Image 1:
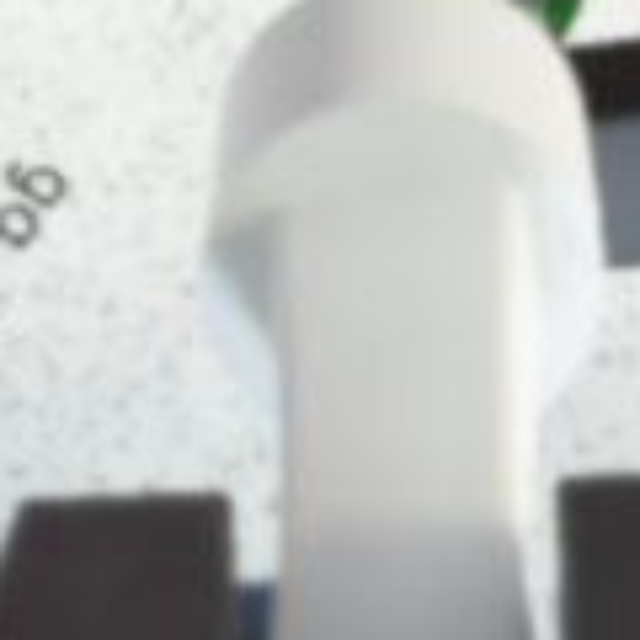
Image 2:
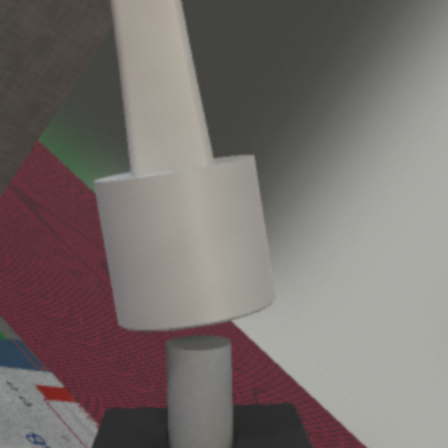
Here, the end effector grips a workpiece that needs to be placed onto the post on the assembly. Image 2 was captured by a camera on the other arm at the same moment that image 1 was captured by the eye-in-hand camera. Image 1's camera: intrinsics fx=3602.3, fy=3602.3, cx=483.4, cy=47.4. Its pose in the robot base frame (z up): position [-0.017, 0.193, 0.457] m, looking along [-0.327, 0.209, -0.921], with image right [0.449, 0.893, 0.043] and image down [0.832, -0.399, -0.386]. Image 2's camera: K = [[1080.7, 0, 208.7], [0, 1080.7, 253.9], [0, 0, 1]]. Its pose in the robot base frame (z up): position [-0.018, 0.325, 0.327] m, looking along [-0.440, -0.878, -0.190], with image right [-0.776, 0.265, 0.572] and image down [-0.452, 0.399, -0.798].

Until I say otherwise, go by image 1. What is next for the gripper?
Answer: Tilt the workpiece's rear end 8° to the near side, pivoting on its leading end. Move the workpiece 4.5 mm right. Then push it straight on.

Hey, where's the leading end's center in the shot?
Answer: (400, 140)

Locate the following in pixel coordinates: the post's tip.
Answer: (493, 116)

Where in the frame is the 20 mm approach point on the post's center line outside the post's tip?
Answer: (512, 238)

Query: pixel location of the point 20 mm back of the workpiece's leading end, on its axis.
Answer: (403, 326)

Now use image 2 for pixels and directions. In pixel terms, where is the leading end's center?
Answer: (197, 311)

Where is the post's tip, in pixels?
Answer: (198, 342)

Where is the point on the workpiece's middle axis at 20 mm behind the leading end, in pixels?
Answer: (167, 129)

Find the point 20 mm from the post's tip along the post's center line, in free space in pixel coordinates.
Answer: (193, 152)

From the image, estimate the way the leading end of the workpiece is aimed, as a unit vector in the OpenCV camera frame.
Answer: [0.16, 0.98, 0.13]

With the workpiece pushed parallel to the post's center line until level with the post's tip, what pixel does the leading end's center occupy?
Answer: (198, 332)

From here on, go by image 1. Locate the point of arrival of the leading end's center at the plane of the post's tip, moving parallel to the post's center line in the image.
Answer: (399, 127)

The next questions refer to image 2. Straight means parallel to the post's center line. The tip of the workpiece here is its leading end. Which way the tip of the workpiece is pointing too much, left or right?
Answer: It points too much to the right.

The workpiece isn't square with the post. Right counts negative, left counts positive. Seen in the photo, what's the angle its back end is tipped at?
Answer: 8°
